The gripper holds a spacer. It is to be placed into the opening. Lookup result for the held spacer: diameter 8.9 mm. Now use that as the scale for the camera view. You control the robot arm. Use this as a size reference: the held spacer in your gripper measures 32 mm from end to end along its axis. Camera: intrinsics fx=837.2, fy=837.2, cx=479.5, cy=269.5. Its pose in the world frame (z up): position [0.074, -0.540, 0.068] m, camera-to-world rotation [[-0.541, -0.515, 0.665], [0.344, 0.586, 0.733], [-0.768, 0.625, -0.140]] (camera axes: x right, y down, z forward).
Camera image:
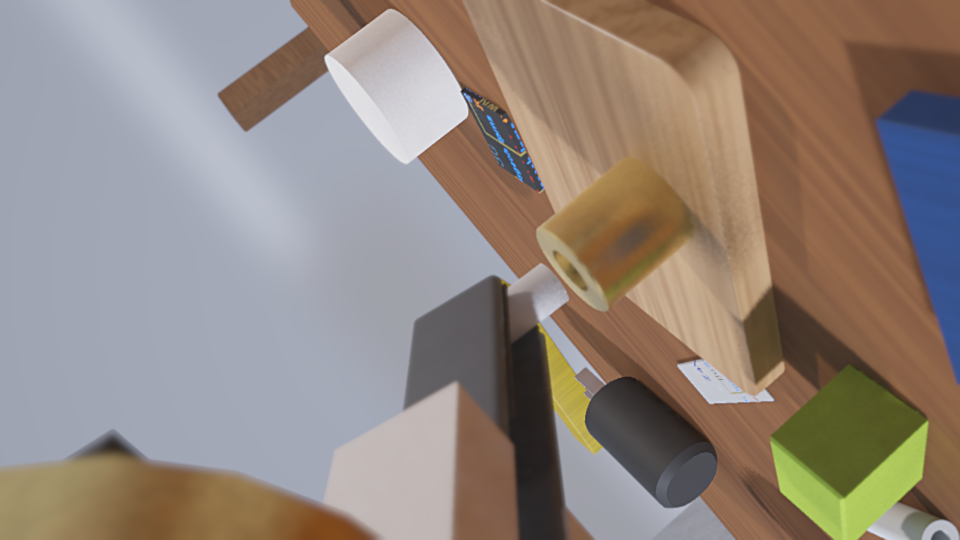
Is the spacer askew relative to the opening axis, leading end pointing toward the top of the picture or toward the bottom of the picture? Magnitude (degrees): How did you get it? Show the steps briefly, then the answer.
Leading end at (553, 282)
10 mm back along its center line: (513, 313)
If it were straight, that would be at (514, 315)
The difference has a component of 2.2 px toward the top of the picture
At about 5.26 px/mm, that's 2.2 / 5.26 = 0.4 mm
Its back end leans asin(0.4 / 10) = 2° that way, so its leading end points toward the bottom of the picture
So: down, 2°
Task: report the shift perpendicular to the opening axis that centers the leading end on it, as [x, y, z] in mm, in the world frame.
[0.1, 0.6, 0.0]
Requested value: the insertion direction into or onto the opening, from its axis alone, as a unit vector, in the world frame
[0.00, 0.00, -1.00]
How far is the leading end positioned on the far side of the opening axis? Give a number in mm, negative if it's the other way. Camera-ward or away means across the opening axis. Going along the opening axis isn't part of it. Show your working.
Leading end at (553, 282), opening at (570, 271)
Gap along the axis ≈ 4.0 mm
Pushed straight in, it lands at (569, 269)
Its miss has a component of 0.6 px nearer to the camera
Scale that way ≈ 1.15 px/mm
Offset = 0.6 / 1.15 = 0.5 mm
So: -0.5
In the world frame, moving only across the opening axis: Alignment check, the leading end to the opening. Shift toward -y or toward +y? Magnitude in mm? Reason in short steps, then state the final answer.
Move toward the bottom of the picture ≈ 0.3 mm, along [-0.79, 0.62, 0.00]
Move further from the camera ≈ 0.5 mm, along [0.62, 0.79, 0.00]
y: 0.3 × 0.62 + 0.5 × 0.79 = 0.6 mm
So: +y, 0.6 mm
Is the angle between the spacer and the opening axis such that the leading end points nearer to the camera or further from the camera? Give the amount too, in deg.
further, 1°
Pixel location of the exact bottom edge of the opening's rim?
(587, 291)
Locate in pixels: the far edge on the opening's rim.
(565, 274)
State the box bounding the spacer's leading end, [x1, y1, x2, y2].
[539, 263, 568, 300]
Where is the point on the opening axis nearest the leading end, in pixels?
(554, 283)
